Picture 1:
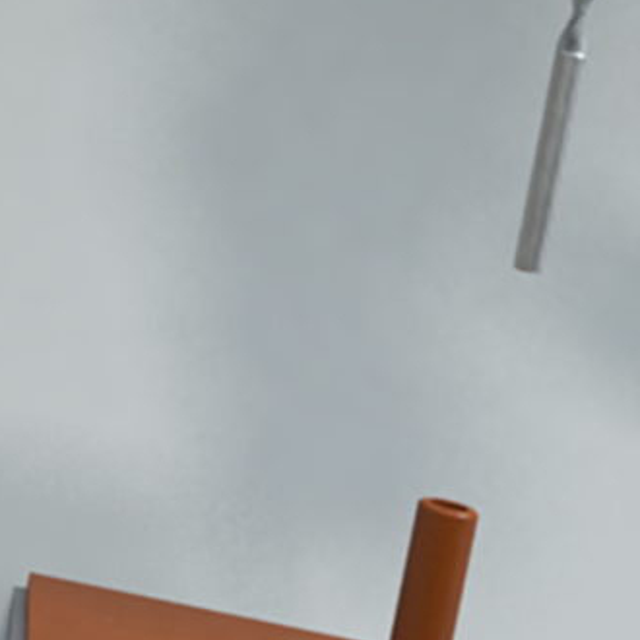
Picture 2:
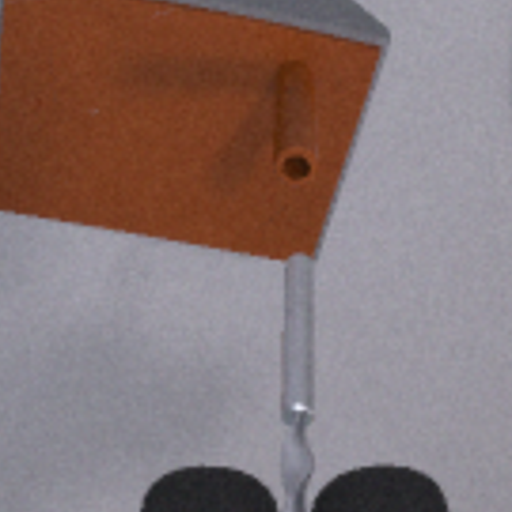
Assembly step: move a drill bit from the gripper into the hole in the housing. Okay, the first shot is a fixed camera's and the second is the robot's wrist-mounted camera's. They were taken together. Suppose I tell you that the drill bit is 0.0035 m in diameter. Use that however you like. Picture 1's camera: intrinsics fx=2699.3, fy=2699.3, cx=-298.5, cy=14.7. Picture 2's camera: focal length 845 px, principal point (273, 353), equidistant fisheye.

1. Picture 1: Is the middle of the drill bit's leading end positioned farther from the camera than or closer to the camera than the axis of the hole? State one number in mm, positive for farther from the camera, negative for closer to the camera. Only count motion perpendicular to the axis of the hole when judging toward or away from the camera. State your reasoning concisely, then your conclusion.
Picture 1: leading end at (527, 271), hole at (448, 505)
Picture 2: leading end at (299, 263), hole at (296, 167)
Let g be the gap along the axis, d the offset away from picture 1's camera, and s the offset to the right in picture 1
s ≈ 3.3 mm
In picture 1 it looks 27.9 mm out along the axis: 0.98 g + 0.21 d = 27.9
In picture 2 it looks 0.2 mm across the axis (right is positive): -0.9 d + 0.43 s = 0.2
Solving: g = 28.2 mm, d = 1.4 mm
Final answer: 1.4
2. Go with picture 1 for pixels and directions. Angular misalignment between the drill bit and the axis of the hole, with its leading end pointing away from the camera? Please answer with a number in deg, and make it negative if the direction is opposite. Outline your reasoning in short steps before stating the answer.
If it were straight, the drill bit would be seen about 83° from end-on
It's seen about 84° from end-on
Its back end leans 84 - 83 = 1° farther from the camera, so its leading end points closer to the camera
Final answer: -1
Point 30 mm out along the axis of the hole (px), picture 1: (501, 251)
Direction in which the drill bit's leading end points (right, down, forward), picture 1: [-0.17, 0.98, 0.07]
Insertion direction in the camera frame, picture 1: [-0.17, 0.98, 0.09]
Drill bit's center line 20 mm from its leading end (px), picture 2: (298, 380)
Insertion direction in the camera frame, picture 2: [0.01, -0.70, 0.72]
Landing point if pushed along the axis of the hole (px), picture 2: (297, 148)
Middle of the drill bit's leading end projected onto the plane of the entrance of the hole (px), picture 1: (478, 510)
